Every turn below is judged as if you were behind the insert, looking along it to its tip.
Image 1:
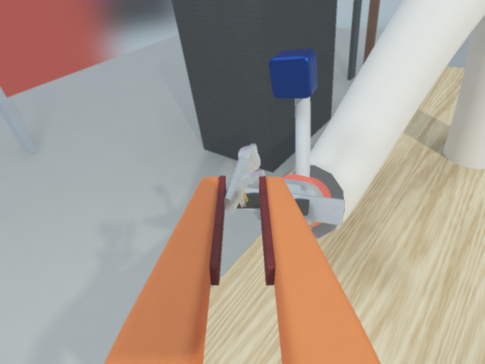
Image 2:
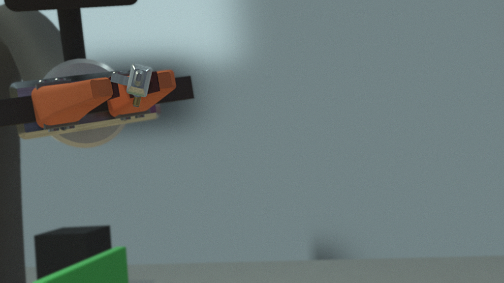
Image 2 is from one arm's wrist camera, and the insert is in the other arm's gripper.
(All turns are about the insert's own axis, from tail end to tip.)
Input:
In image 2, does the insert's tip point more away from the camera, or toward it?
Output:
Toward
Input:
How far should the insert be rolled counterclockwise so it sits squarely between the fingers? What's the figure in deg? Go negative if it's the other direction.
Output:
-21.9
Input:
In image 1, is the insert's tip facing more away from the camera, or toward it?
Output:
Away
